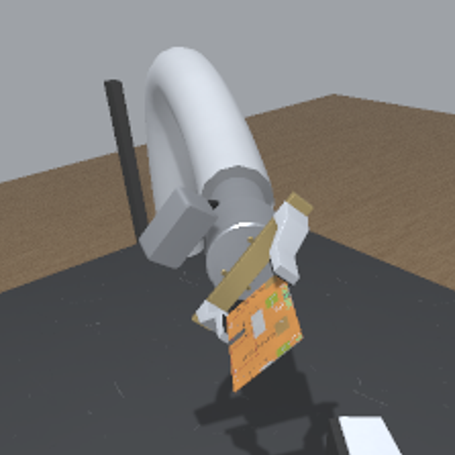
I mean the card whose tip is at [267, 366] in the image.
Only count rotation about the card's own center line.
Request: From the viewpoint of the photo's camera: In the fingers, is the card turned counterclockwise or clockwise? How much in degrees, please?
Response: Clockwise, 9 degrees

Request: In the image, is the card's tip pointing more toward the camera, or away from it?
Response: Toward
